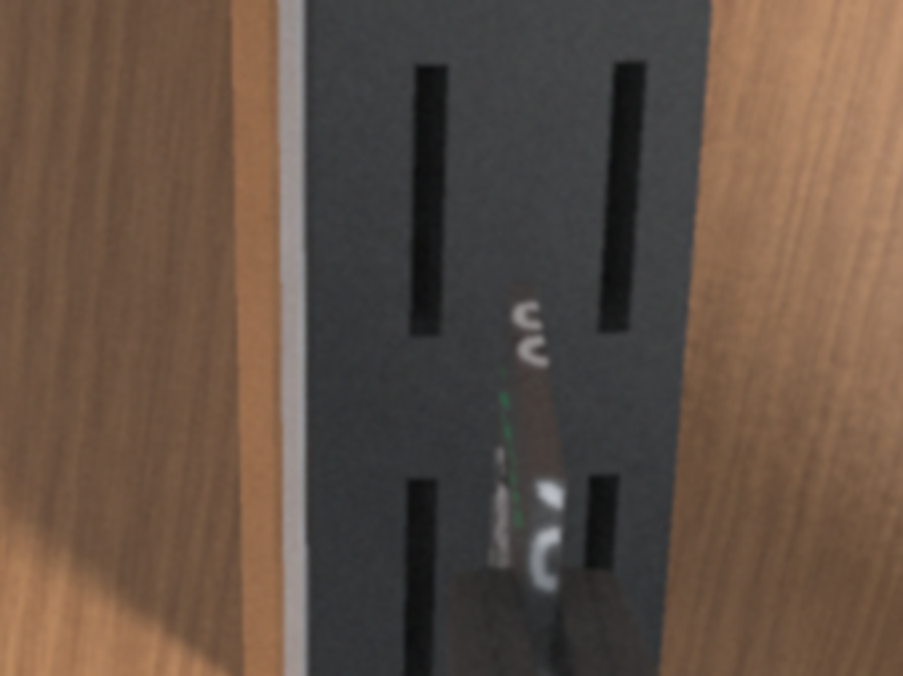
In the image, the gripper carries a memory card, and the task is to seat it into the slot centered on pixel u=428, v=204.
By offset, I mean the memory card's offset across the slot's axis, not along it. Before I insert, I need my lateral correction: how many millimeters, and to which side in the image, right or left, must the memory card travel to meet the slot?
1 mm, left
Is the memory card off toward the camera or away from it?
away
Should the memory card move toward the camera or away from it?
toward
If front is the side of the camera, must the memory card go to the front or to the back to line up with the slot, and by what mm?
To the front, 10 mm.
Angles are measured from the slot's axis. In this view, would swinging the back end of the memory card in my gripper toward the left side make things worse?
Yes
